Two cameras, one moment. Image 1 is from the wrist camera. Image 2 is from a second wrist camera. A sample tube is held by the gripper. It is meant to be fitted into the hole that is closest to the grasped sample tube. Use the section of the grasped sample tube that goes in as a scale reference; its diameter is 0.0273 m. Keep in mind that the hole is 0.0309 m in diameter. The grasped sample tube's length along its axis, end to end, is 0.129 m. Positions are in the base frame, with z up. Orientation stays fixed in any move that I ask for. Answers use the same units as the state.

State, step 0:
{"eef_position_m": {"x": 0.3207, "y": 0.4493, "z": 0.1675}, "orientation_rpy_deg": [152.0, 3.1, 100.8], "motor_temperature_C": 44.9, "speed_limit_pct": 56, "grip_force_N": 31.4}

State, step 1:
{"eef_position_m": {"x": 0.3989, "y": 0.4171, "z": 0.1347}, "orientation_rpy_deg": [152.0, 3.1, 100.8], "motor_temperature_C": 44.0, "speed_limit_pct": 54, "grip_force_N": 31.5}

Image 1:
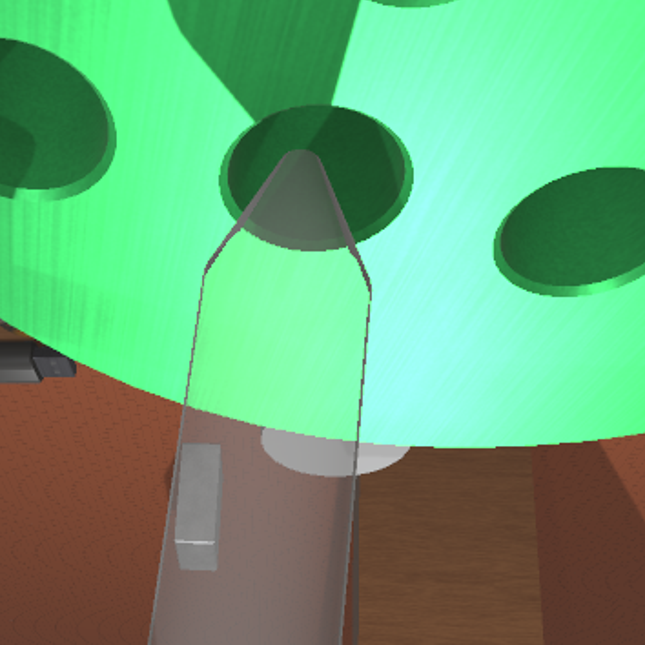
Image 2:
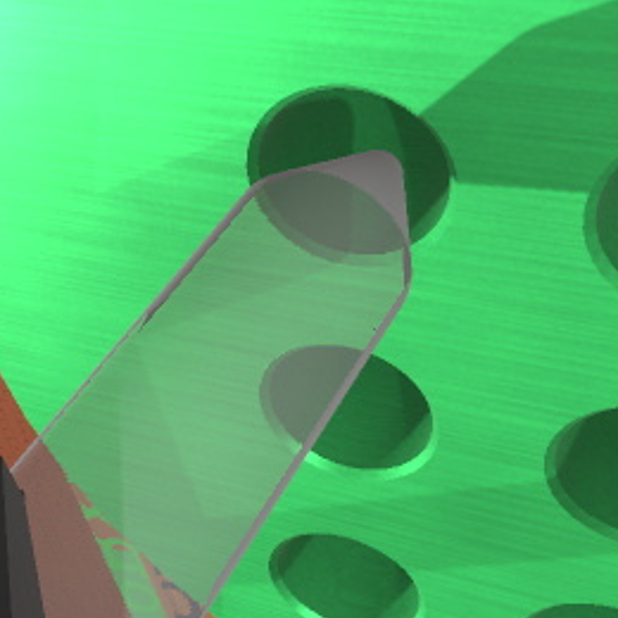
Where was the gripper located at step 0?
{"x": 0.3207, "y": 0.4493, "z": 0.1675}
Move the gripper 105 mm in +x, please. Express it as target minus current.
{"x": 0.1050, "y": 0.0000, "z": 0.0000}
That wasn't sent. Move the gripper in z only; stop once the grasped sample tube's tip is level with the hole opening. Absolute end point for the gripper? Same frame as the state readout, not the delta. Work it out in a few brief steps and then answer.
Now at {"x": 0.3989, "y": 0.4171, "z": 0.1347}
Move by {"x": 0.0000, "y": 0.0000, "z": -0.0017}
x: 0.3989 + 0.0000 = 0.3989
y: 0.4171 + 0.0000 = 0.4171
z: 0.1347 - 0.0017 = 0.1330
Answer: {"x": 0.3989, "y": 0.4171, "z": 0.1330}
